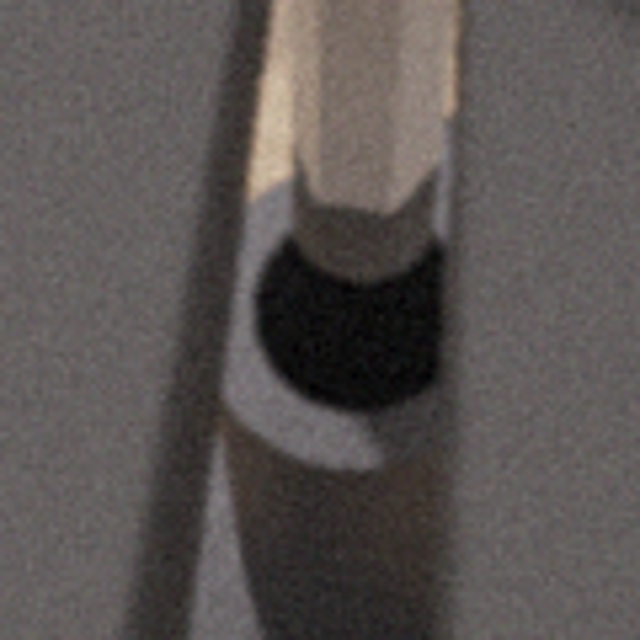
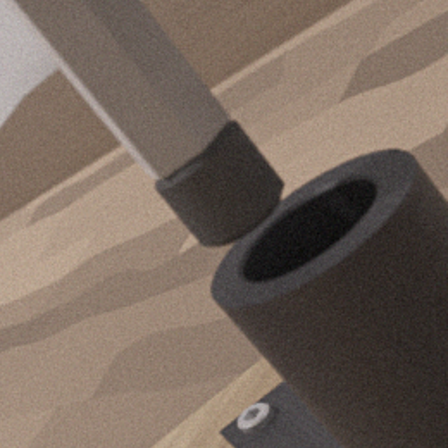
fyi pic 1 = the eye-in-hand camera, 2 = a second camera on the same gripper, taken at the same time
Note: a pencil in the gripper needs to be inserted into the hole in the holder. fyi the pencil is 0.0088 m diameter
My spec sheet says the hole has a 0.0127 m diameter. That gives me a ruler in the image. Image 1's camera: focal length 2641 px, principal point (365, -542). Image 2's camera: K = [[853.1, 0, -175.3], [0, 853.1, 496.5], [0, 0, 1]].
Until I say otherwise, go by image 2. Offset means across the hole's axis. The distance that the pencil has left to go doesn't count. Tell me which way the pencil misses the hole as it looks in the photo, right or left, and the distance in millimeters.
Left, 3.2 millimeters

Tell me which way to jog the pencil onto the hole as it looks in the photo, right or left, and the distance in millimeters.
Right, 3.2 millimeters

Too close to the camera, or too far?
Too far.

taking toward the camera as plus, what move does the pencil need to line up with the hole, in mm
+2.9 mm

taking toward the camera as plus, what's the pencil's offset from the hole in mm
-2.9 mm

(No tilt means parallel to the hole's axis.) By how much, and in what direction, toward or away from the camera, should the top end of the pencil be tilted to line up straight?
2° toward the camera
